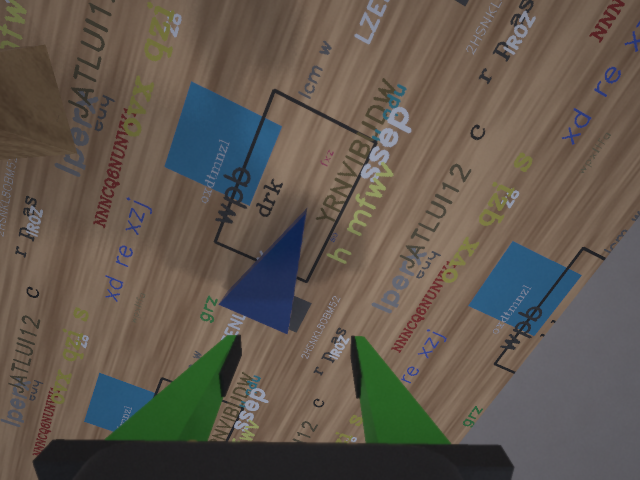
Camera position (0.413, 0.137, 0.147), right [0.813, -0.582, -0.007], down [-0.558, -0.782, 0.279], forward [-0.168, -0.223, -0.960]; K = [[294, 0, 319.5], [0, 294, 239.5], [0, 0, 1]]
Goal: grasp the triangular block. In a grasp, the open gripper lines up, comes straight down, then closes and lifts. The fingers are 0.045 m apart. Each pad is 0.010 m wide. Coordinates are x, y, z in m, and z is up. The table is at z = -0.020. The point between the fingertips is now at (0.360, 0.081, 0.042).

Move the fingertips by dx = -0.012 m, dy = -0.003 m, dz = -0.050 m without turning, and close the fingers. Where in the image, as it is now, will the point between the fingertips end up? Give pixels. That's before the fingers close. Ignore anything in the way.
(289, 305)

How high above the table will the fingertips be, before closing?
0.012 m

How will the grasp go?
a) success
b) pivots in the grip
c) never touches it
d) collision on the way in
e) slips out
d
